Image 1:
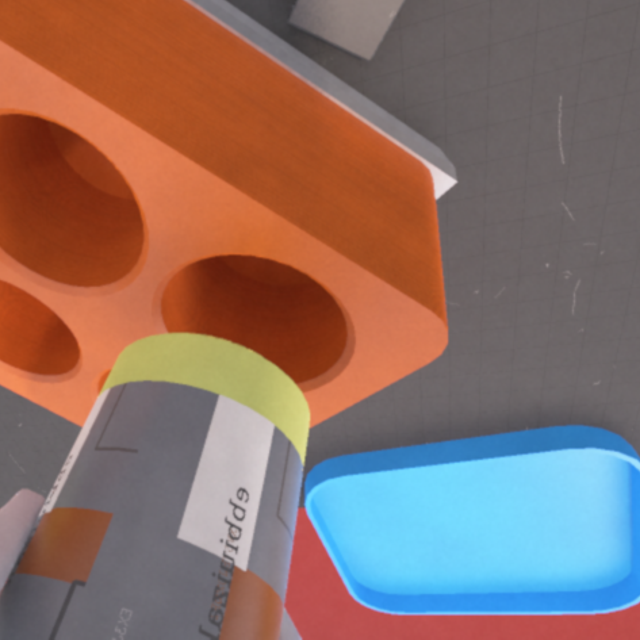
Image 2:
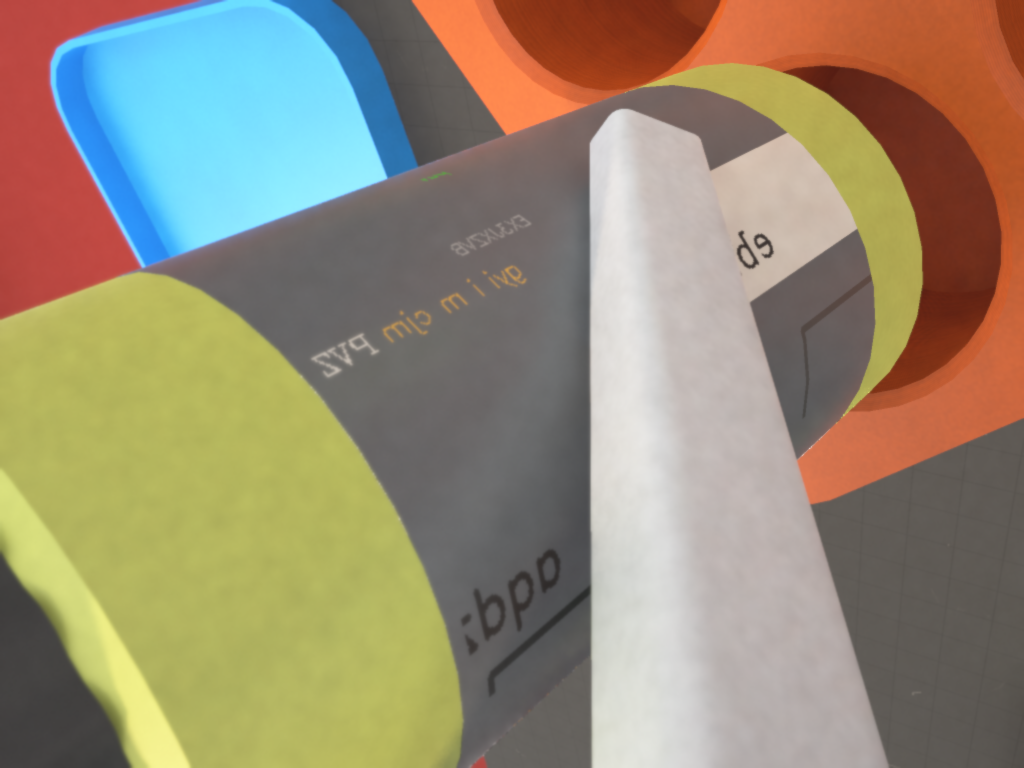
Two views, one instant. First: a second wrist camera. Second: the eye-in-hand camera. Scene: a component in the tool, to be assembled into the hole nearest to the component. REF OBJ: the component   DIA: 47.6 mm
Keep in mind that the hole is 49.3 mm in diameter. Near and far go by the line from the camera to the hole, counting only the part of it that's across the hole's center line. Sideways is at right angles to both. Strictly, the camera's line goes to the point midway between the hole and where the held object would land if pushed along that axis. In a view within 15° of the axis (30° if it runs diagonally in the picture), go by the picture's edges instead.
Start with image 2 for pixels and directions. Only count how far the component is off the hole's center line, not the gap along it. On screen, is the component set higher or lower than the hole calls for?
higher
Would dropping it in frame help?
Yes
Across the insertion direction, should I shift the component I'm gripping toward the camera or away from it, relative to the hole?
I should shift it away from the camera.
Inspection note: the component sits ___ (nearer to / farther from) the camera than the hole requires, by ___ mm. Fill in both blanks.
Nearer to, 3 mm
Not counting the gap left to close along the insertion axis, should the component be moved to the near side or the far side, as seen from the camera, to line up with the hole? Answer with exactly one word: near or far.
far
